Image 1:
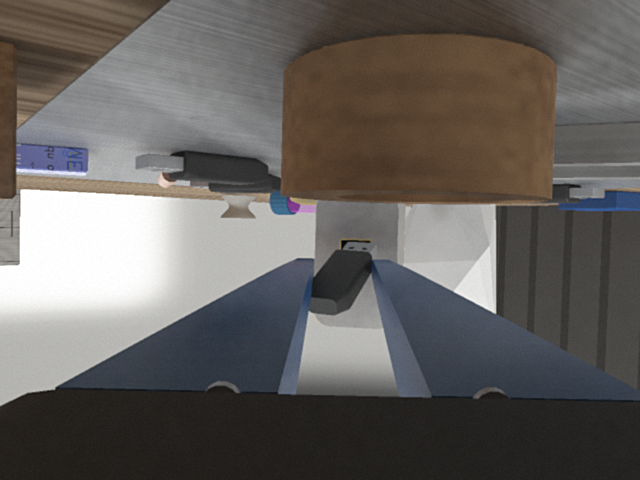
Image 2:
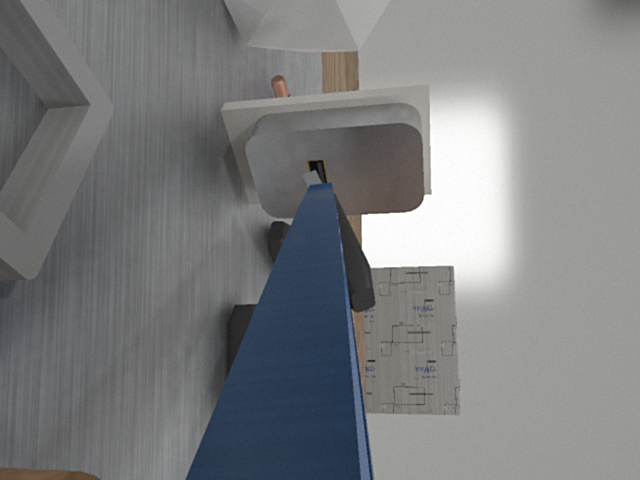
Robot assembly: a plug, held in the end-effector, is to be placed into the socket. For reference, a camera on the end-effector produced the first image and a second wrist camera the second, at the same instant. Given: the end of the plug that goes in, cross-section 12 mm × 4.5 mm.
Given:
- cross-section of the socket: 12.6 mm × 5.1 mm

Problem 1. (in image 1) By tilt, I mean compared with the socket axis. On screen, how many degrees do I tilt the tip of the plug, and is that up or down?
23°, down
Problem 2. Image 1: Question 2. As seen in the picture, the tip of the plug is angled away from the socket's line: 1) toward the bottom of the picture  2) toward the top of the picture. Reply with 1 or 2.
2
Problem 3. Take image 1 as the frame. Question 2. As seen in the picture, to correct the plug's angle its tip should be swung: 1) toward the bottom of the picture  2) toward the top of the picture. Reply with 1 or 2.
1
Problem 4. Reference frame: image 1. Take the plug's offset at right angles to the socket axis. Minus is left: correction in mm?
-3.9 mm
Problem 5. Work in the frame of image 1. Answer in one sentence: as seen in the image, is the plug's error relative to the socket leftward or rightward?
Its error is rightward.
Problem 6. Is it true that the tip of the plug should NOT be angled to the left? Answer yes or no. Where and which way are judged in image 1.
no
